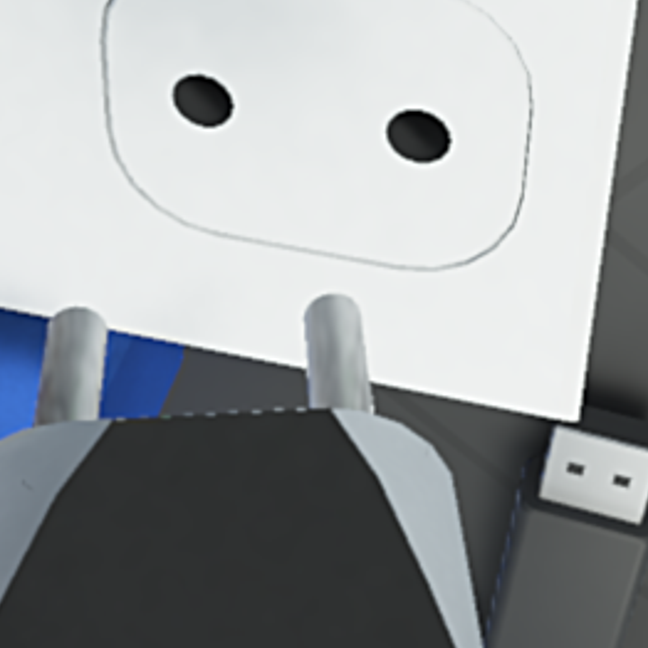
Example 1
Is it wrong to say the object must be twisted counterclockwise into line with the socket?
Yes

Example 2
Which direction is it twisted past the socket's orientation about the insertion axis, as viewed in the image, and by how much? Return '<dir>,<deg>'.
counterclockwise,2

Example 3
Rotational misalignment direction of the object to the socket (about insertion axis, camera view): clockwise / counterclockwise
counterclockwise

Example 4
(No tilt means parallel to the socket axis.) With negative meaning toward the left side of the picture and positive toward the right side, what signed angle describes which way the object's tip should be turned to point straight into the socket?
+15°

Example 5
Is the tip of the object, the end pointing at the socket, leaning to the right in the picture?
No

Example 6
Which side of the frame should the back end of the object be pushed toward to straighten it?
Left

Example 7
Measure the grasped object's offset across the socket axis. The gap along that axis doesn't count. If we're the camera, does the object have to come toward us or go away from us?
toward us

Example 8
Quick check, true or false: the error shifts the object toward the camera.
False

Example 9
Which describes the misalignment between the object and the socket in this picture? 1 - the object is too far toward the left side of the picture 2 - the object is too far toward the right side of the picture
1

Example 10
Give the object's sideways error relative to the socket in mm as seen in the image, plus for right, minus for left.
-1.0 mm

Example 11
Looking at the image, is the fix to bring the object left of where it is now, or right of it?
The fix is to bring it right.

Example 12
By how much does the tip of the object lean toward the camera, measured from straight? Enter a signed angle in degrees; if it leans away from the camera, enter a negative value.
-10°

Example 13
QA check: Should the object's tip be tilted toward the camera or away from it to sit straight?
The tip should be tilted 10° toward the camera.
